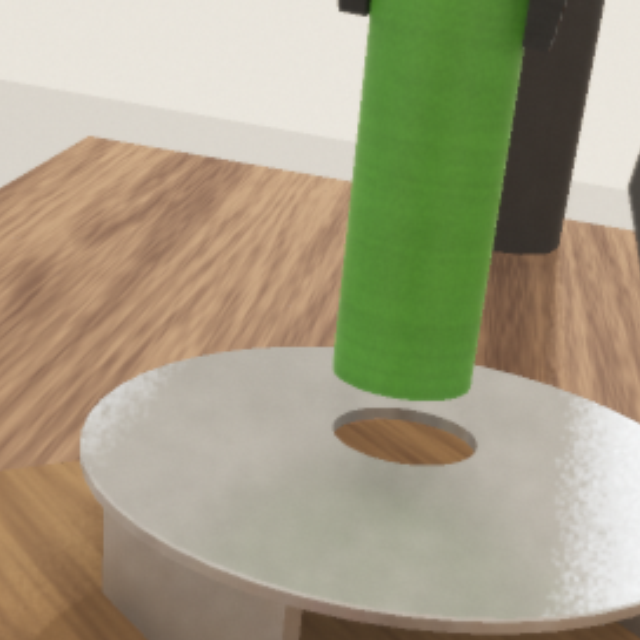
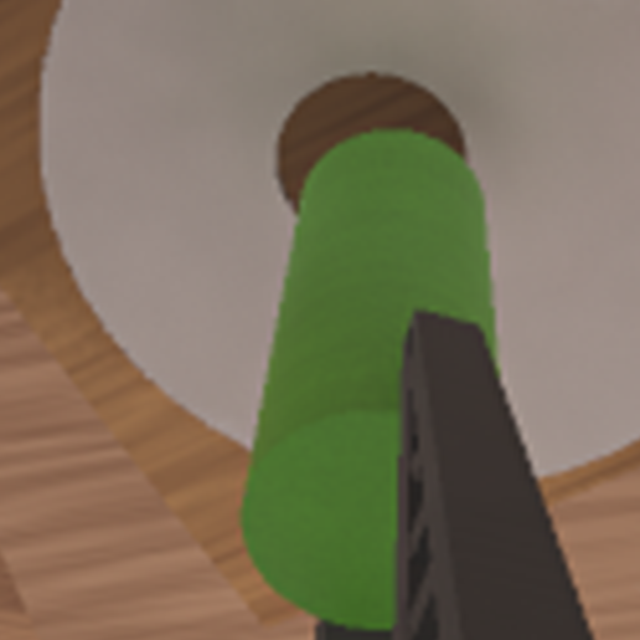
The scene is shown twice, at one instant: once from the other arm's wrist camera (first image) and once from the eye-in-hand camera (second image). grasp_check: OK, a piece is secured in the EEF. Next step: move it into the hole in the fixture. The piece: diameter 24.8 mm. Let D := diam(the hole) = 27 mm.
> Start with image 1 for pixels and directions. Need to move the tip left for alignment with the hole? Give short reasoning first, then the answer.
Tip at (402, 375), hole at (405, 435)
Gap along the axis ≈ 12.7 mm
Pushed straight in, it lands at (393, 440)
Its miss has a component of 11.5 px left
Scale that way ≈ 5.47 px/mm
Offset = 11.5 / 5.47 = 2.1 mm
Answer: no
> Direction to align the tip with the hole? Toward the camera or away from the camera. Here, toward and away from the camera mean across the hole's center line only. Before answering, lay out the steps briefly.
Image 1: tip at (402, 375), hole at (405, 435)
Image 2: tip at (392, 215), hole at (371, 163)
Let g be the gap along the axis, d the offset away from image 1's camera, and s the offset to the right in image 1
s ≈ -2.1 mm
In image 1 it looks 10.4 mm out along the axis: 0.93 g + 0.38 d = 10.4
In image 2 it looks 3.2 mm across the axis (right is positive): -0.99 d + 0.11 s = 3.2
Solving: g = 12.6 mm, d = -3.5 mm
Answer: away
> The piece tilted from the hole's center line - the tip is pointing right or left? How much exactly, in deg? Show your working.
Tip at (402, 375)
50 mm back along its center line: (440, 82)
If it were straight, that would be at (441, 83)
The difference has a component of 1.0 px left
At about 6.26 px/mm, that's 1.0 / 6.26 = 0.2 mm
Its tail end leans asin(0.2 / 50) = 0° that way
Answer: 0 degrees
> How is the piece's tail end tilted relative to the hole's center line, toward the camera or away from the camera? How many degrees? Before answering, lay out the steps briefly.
If it were straight, the piece would be seen about 70° from end-on
It's seen about 71° from end-on
Its tail end leans 71 - 70 = 1° away from the camera, so its tip points toward the camera
Answer: away, 1 degree
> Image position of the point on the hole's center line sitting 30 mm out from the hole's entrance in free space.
(427, 277)
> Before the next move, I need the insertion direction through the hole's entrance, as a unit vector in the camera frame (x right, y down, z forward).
[-0.17, 0.87, 0.46]
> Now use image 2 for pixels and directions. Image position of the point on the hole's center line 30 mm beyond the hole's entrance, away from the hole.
(365, 252)
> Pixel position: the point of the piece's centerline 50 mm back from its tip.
(382, 411)
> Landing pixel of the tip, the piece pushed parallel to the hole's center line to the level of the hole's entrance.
(393, 180)
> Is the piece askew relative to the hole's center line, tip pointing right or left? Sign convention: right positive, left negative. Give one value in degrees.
1
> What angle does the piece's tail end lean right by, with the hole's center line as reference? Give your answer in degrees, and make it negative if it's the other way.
-1
